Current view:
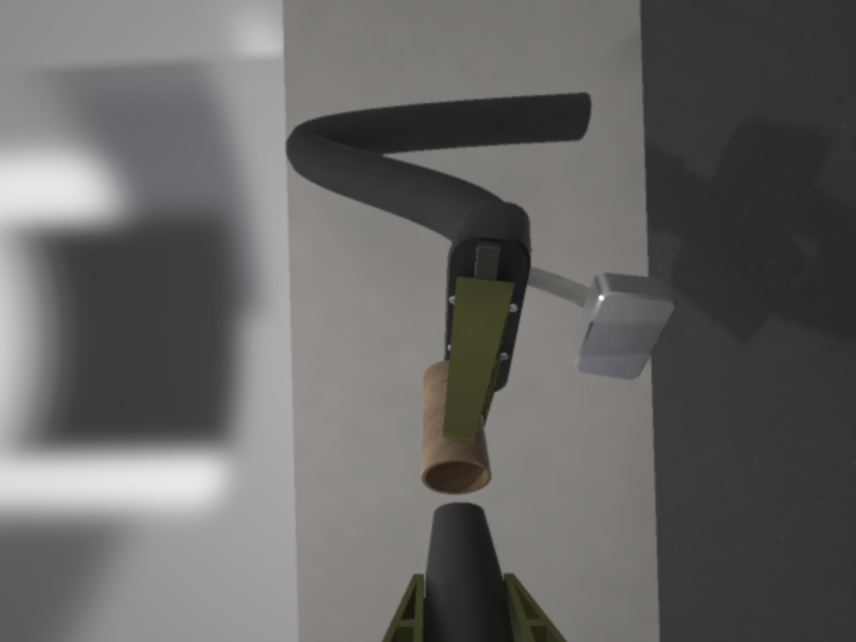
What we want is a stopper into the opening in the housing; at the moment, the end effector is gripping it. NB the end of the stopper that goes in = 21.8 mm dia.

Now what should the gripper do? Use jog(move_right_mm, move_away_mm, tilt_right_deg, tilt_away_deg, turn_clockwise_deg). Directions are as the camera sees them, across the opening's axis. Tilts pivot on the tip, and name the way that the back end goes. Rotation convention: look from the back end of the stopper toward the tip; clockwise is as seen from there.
jog(0.0, 0.0, 0, 0, 0)
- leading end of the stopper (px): (459, 513)
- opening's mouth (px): (456, 478)
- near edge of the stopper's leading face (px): (458, 501)
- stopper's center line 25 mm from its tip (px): (466, 614)
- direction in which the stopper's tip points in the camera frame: [0.00, -0.61, 0.79]
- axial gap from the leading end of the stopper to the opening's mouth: 11.7 mm
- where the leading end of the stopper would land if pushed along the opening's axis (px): (456, 478)
